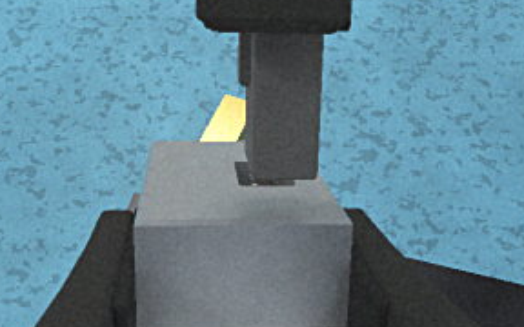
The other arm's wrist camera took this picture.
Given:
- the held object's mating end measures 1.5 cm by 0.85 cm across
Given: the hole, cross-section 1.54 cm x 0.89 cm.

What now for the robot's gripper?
Shift the held object 2.3 mm left and 17.8 mm to the far side. Then push it straight in.
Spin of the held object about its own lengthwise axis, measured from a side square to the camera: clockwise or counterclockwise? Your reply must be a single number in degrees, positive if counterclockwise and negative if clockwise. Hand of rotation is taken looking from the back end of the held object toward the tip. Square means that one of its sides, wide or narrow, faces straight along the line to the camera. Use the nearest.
7
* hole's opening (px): (263, 173)
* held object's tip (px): (278, 165)
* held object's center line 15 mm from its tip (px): (282, 55)
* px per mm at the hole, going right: 6.1
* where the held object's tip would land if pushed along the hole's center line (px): (277, 206)
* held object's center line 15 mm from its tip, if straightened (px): (282, 55)
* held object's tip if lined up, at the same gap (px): (264, 137)
